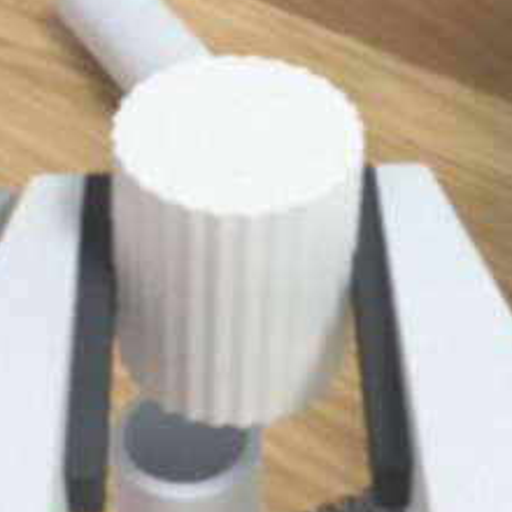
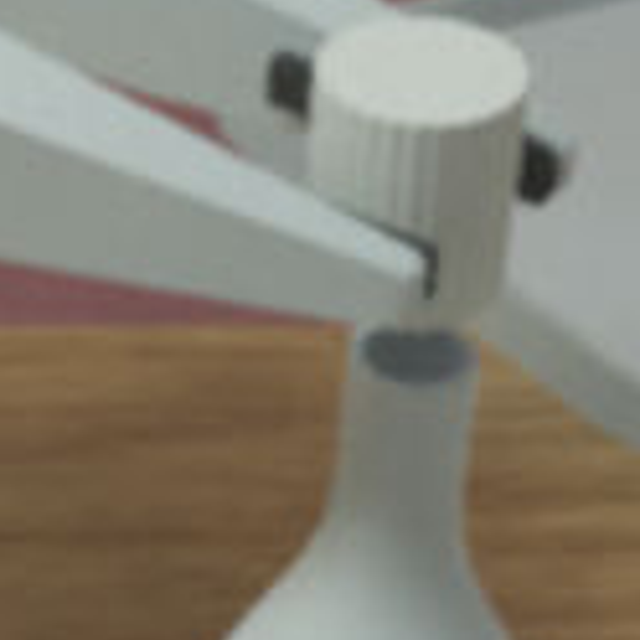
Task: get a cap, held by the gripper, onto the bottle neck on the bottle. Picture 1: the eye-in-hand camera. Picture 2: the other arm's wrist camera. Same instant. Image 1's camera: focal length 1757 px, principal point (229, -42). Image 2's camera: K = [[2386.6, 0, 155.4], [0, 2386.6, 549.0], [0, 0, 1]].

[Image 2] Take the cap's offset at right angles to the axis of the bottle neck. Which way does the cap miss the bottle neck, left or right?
left
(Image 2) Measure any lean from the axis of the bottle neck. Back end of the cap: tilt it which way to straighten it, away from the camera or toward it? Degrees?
Away from the camera, 2°
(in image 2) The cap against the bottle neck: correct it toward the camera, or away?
away
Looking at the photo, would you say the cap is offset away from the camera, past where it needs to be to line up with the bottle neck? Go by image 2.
No
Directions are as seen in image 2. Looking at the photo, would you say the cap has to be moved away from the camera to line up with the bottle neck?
Yes
